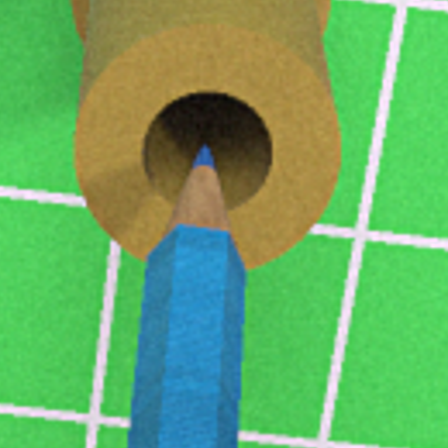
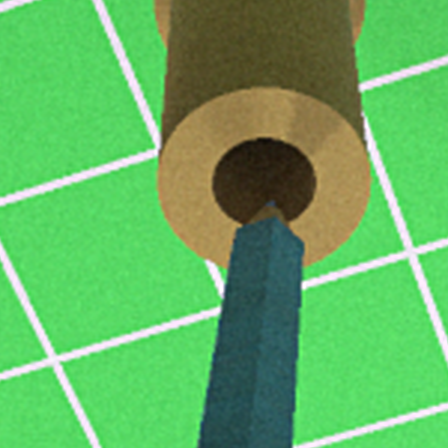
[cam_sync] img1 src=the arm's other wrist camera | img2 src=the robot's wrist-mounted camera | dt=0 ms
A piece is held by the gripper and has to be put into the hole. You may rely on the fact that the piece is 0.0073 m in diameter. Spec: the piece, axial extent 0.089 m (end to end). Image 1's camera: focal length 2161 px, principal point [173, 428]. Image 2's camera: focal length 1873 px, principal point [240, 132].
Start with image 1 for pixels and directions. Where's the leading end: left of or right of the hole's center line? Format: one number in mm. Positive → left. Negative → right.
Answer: 0.2

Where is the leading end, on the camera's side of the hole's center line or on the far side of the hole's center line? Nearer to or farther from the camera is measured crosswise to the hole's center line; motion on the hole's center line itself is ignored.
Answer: Camera's side

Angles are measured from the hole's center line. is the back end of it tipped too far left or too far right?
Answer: left

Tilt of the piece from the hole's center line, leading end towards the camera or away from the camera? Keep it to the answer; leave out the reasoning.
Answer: Towards
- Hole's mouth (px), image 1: [207, 153]
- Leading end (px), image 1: [205, 151]
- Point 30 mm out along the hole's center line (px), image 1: [213, 314]
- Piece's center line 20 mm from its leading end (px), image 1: [193, 307]
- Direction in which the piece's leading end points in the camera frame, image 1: [0.05, -0.65, 0.76]
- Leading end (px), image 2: [271, 205]
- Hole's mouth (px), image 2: [264, 183]
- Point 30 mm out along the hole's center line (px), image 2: [268, 358]
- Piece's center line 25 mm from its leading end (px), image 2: [261, 293]
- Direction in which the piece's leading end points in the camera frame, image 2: [0.05, -0.26, 0.96]
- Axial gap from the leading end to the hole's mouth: 2.5 mm
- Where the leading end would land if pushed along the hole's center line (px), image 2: [271, 192]
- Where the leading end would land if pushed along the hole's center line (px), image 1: [204, 139]
